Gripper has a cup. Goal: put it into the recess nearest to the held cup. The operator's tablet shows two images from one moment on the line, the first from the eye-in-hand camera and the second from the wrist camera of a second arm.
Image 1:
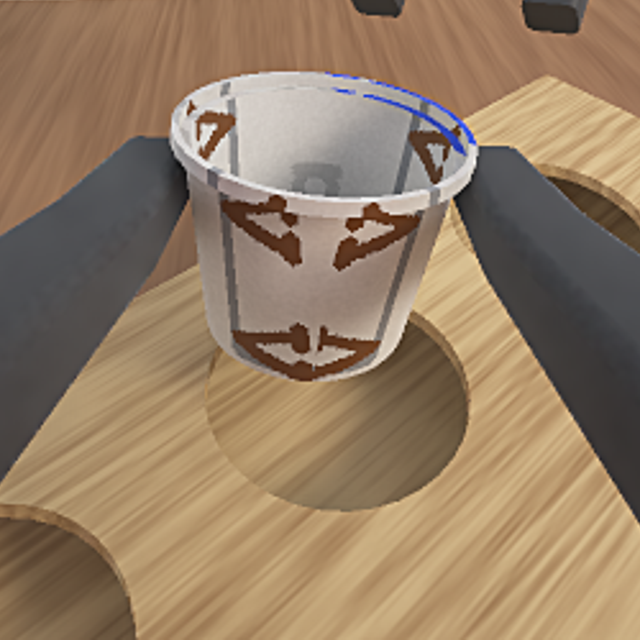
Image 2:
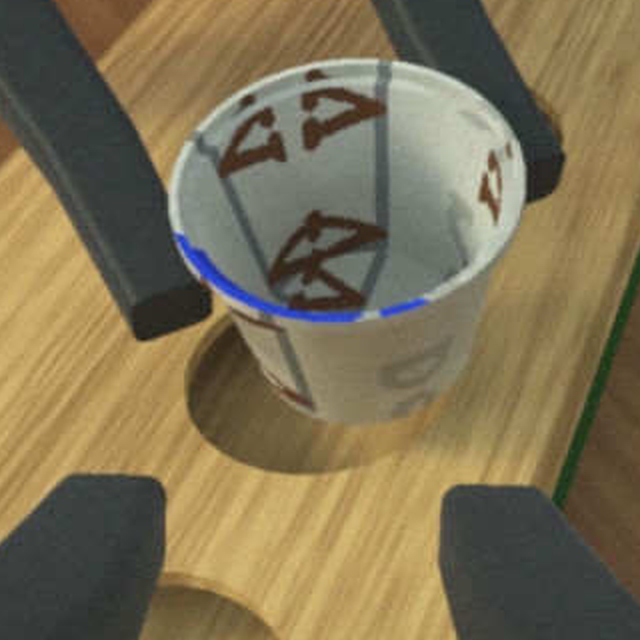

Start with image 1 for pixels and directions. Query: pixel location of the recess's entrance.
(338, 383)
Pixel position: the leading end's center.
(305, 312)
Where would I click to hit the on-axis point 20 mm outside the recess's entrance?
(348, 278)
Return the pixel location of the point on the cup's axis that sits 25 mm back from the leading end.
(322, 155)
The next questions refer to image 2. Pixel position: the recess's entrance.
(320, 367)
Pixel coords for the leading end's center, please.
(364, 333)
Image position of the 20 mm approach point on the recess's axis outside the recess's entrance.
(299, 257)
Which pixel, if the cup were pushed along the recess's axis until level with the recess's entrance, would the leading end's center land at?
(371, 377)
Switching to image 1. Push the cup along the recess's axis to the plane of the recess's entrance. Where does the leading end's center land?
(303, 352)
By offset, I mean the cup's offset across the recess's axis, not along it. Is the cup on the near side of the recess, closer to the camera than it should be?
No
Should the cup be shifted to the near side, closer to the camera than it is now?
Yes
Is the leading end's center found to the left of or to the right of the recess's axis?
Left
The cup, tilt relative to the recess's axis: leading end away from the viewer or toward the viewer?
Toward
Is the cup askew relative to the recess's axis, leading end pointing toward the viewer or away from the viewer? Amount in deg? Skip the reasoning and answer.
Toward, 9.4°
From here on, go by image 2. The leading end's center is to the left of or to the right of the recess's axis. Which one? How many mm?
Right, 6.6 mm
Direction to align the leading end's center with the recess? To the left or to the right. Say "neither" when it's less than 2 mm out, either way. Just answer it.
Left
